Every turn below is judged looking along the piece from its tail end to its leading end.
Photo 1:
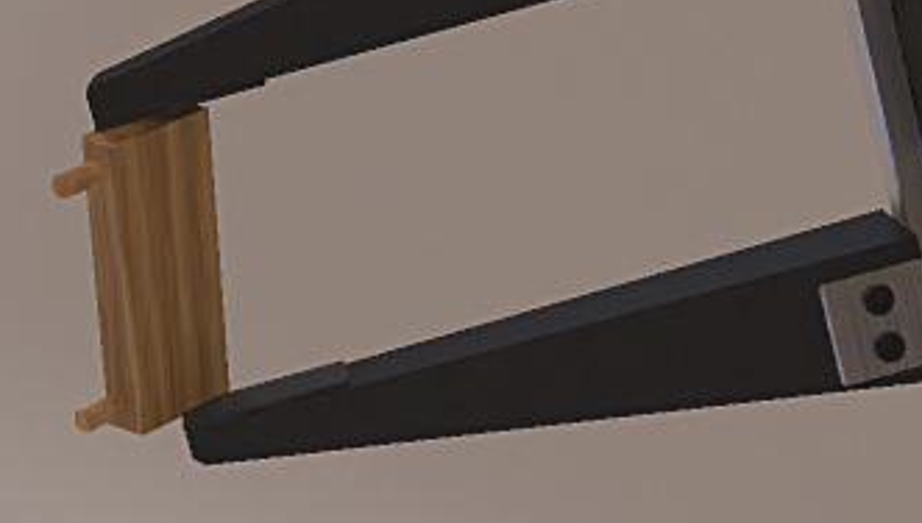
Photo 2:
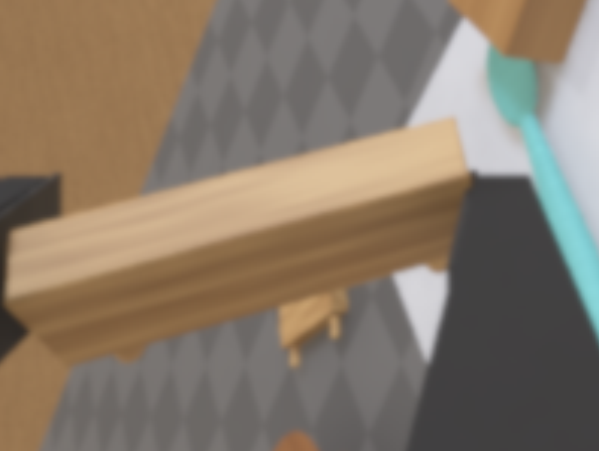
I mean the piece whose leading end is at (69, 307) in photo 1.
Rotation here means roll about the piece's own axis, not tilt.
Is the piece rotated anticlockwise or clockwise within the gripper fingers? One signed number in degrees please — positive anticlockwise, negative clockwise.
15.9
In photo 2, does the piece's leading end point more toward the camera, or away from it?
Away
